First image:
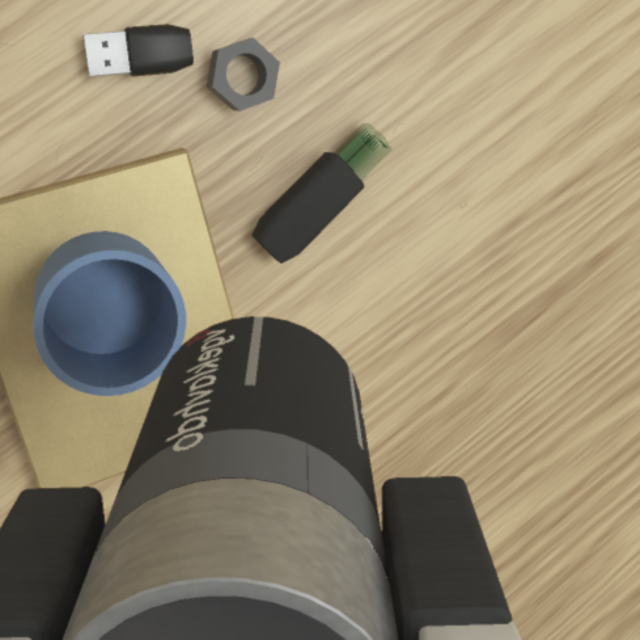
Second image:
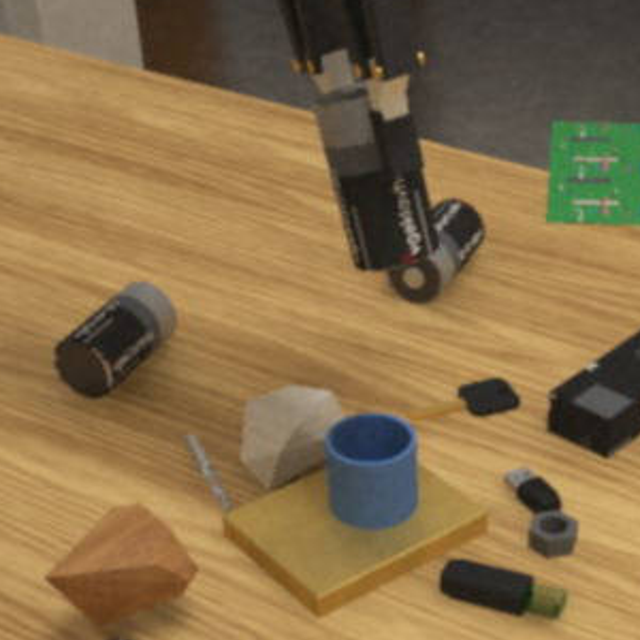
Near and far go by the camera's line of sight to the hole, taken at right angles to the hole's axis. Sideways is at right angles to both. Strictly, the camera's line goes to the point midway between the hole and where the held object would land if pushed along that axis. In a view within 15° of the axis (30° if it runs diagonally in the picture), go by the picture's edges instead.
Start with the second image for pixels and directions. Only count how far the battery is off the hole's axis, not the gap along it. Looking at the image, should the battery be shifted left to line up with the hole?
Yes

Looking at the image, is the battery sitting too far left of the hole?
No

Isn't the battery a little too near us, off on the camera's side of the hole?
Yes

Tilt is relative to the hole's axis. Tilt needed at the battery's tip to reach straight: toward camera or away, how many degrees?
Away, 13.6°

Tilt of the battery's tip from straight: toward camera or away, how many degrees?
Toward, 13.6°

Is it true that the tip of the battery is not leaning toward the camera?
No

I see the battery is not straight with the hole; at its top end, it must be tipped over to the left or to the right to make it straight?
It must be tipped to the right.

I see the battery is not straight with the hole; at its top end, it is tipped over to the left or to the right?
It is tipped to the left.
